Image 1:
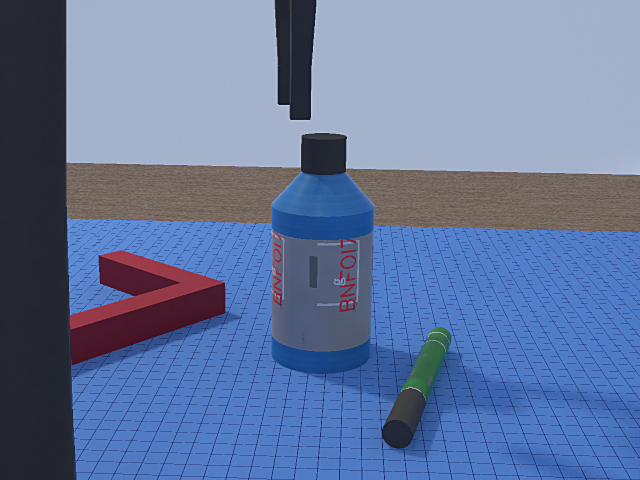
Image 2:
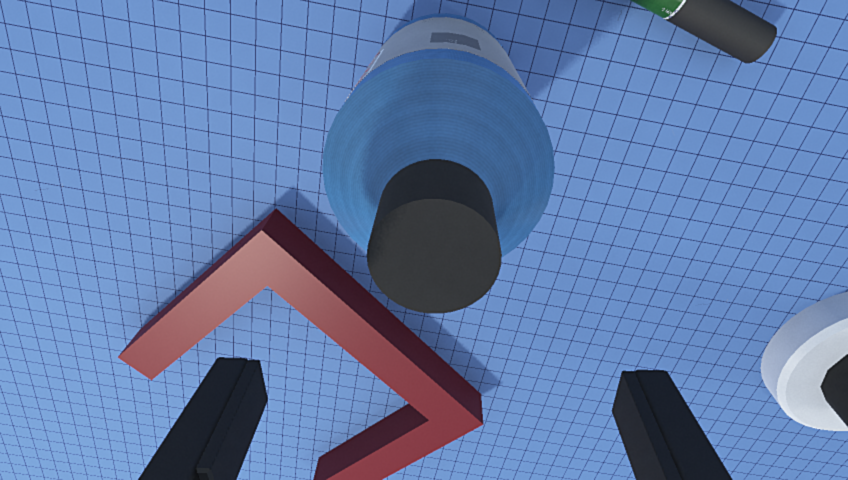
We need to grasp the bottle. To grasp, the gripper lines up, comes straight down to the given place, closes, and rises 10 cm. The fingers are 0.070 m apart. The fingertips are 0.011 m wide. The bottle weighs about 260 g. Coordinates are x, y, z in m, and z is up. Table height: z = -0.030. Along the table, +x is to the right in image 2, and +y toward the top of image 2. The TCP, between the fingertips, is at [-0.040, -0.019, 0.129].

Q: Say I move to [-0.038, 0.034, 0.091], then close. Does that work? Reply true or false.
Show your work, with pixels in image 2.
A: Open fingertips: [290, 69] and [619, 72]
Their height above the table: 0.121 m
Way in: clear.
Between the pads: nothing. They close 0.014 m to the side of it.
Answer: false

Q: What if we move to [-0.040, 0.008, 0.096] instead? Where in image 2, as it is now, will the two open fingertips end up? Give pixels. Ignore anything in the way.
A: [291, 189] and [595, 195]

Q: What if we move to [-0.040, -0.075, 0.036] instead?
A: [355, 314] and [525, 318]

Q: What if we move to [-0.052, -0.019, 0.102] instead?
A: [248, 297] and [531, 304]

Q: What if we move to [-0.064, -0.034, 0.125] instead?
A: [174, 410] and [484, 420]

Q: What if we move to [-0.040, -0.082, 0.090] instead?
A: [331, 433] and [545, 440]

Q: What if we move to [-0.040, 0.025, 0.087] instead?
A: [292, 106] and [598, 110]

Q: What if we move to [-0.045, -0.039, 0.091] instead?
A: [298, 333] and [544, 340]
